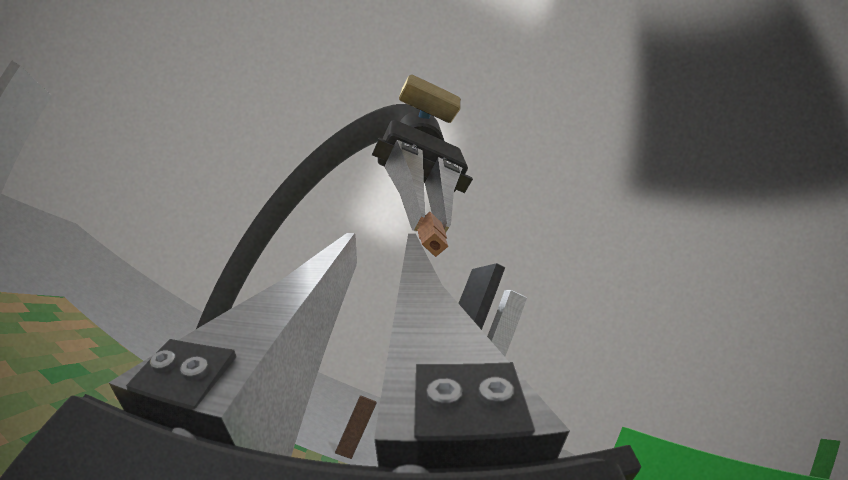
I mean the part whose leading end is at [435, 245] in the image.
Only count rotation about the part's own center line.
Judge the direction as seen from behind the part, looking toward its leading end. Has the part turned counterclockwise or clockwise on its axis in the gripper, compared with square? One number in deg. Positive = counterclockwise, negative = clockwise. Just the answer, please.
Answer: 23
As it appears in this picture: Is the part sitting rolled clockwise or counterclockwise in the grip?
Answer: clockwise
